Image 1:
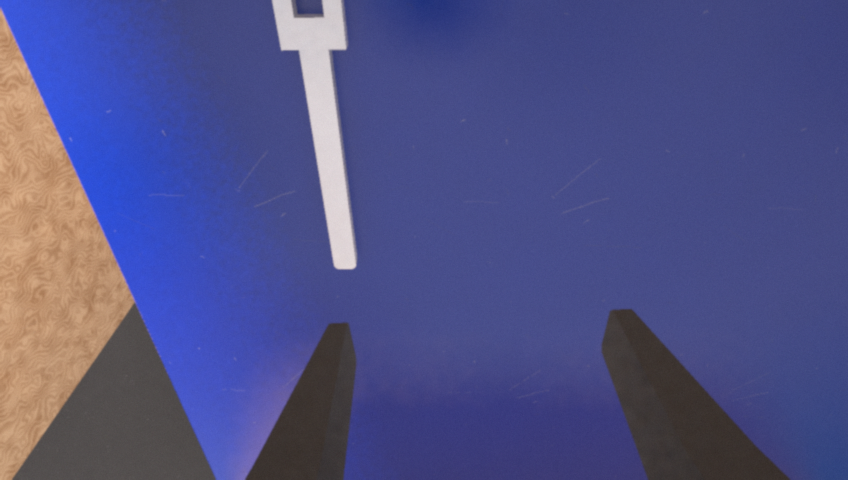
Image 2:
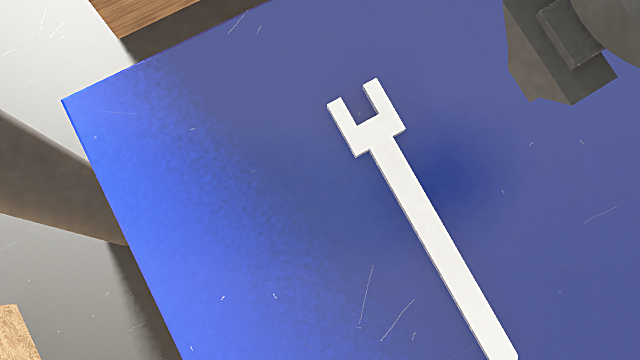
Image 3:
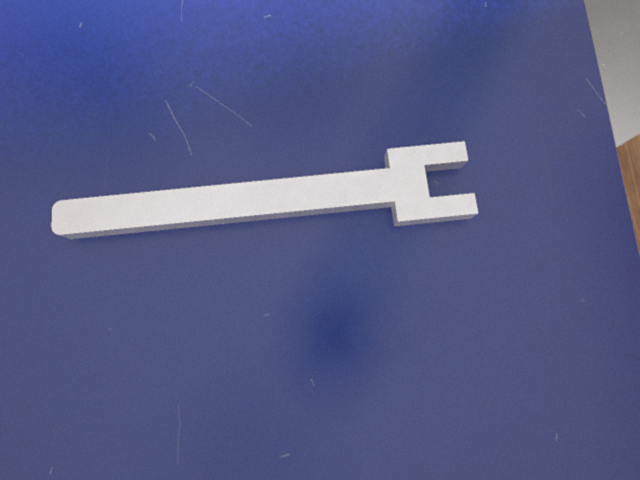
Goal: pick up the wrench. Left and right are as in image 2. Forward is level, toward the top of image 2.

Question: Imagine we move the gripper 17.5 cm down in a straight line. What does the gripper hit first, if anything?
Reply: Nothing
